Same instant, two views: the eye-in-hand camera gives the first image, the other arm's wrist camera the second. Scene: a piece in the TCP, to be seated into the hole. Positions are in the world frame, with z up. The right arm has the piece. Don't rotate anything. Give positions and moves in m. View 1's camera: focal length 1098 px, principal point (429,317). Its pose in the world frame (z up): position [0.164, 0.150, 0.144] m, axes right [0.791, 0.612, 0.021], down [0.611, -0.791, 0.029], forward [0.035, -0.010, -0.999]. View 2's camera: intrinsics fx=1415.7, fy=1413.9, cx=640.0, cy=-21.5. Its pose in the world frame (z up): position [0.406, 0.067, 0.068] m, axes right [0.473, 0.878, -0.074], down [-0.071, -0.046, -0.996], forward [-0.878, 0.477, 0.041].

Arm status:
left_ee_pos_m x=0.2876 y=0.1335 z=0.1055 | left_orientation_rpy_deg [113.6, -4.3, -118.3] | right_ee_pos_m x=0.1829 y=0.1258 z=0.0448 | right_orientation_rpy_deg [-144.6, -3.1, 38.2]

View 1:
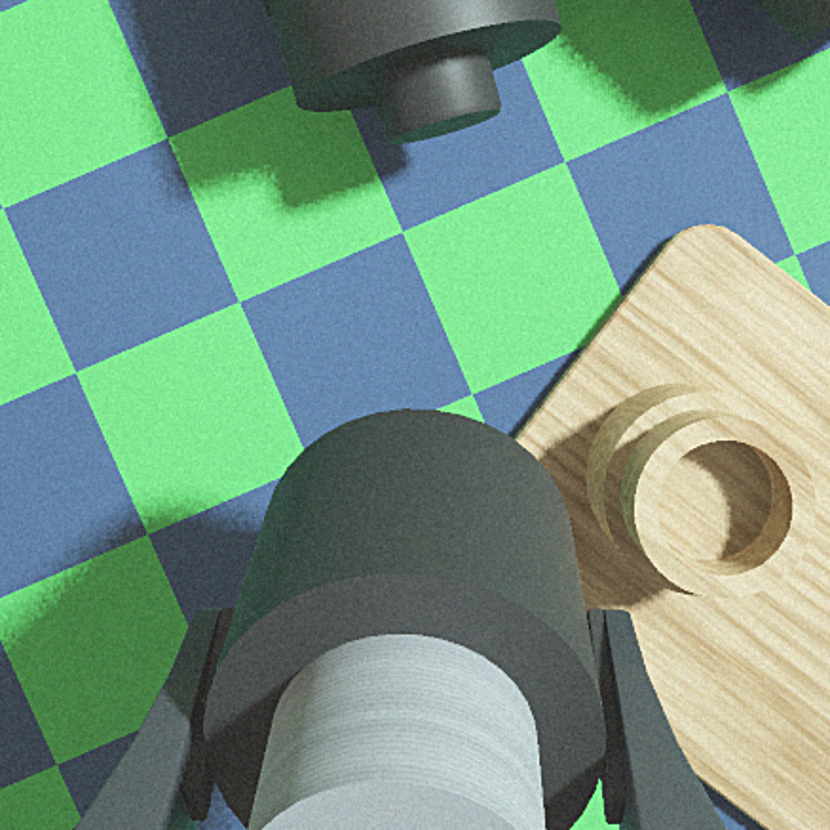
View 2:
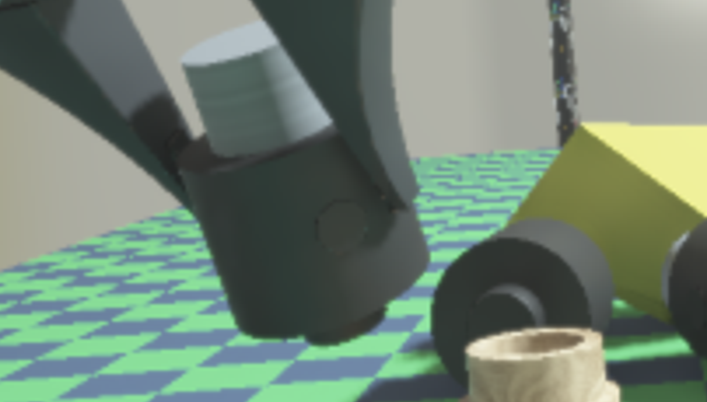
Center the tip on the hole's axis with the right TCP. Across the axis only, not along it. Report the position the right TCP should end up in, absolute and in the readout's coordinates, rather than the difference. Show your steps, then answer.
Now at x=0.1829 y=0.1258 z=0.0448
Move by x=0.0270 y=0.0207 z=0.0000
x: 0.1829 + 0.0270 = 0.2099
y: 0.1258 + 0.0207 = 0.1465
z: 0.0448 + 0.0000 = 0.0448
Answer: x=0.2099 y=0.1465 z=0.0448
